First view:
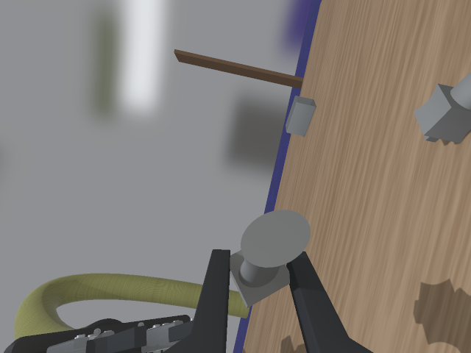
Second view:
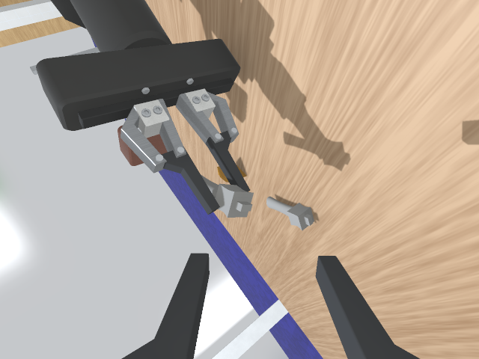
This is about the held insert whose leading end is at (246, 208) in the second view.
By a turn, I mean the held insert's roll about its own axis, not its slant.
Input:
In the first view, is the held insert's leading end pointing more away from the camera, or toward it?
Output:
away

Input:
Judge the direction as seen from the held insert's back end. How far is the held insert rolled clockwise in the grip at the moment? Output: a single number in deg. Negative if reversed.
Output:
-28

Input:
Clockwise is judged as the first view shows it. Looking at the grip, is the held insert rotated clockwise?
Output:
no

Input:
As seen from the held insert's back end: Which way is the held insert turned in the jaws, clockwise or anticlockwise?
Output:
anticlockwise
